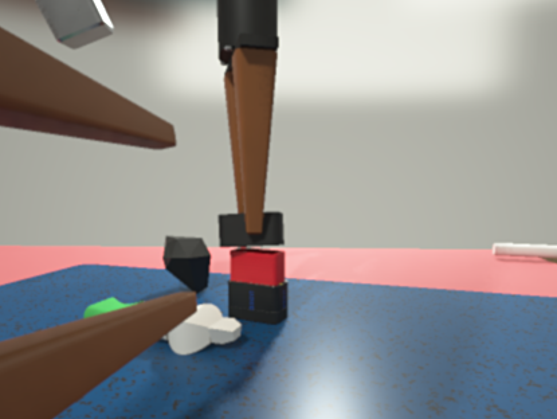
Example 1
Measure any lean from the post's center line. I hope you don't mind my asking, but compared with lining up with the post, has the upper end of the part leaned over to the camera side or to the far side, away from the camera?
Far side
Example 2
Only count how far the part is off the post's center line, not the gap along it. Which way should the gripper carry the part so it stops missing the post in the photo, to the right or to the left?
It should carry it to the right.
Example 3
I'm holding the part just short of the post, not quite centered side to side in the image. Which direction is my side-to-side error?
Leftward.
